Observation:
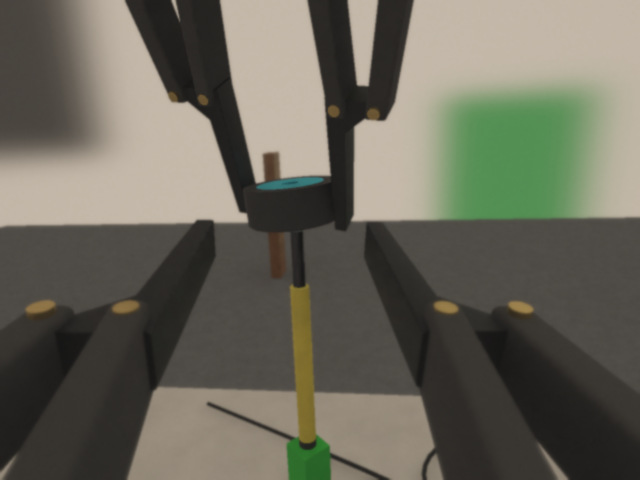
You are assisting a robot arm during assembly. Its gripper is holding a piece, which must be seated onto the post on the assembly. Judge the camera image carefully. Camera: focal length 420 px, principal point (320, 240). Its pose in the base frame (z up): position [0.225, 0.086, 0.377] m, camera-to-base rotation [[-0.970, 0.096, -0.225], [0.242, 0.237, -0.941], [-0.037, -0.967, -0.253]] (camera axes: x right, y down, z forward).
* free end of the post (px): (296, 230)
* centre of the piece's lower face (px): (294, 220)
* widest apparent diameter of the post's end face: 13 px
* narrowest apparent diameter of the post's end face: 3 px
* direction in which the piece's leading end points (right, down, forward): [0.11, 0.96, 0.27]
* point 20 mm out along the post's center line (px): (294, 191)
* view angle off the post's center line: 77°
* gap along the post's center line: 5.9 mm
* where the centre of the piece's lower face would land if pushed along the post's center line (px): (295, 231)
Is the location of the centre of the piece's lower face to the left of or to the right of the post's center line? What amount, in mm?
left, 0.6 mm
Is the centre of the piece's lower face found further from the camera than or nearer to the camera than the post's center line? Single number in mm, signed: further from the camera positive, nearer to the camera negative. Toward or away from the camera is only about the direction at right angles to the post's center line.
-2.1
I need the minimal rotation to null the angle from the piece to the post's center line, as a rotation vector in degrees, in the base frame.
[0, -4, 0]
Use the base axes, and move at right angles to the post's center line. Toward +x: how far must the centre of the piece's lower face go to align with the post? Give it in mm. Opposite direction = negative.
-1.0
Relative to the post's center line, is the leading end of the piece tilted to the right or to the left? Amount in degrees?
right, 4°
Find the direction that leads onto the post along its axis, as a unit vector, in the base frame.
[0.00, 0.00, -1.00]
